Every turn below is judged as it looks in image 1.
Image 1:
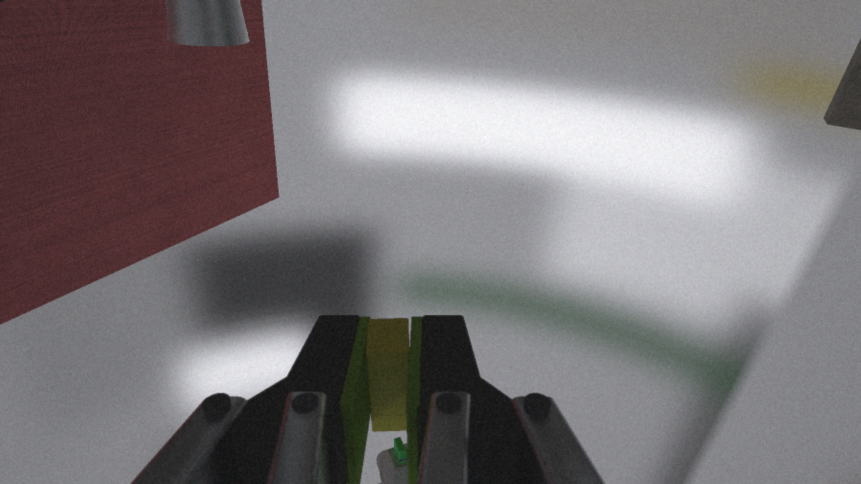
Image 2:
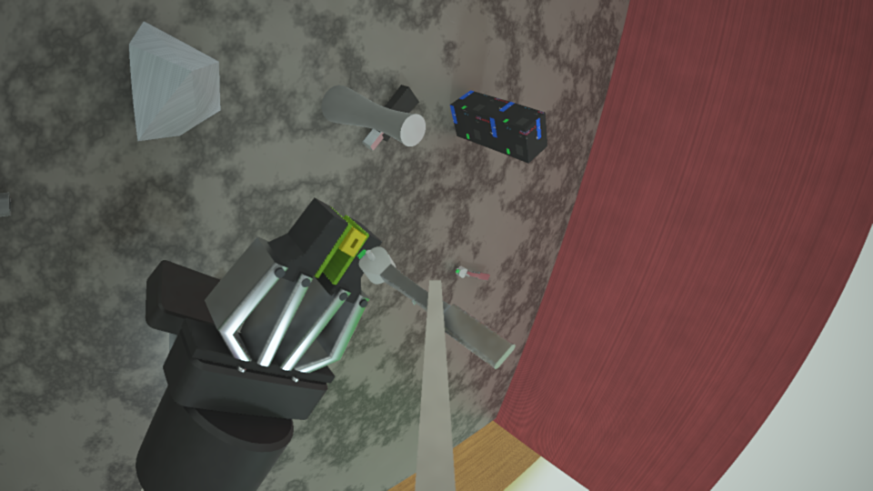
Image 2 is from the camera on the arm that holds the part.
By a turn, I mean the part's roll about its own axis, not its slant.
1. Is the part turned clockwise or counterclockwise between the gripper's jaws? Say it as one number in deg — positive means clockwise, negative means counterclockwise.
+25.1
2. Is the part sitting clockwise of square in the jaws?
yes
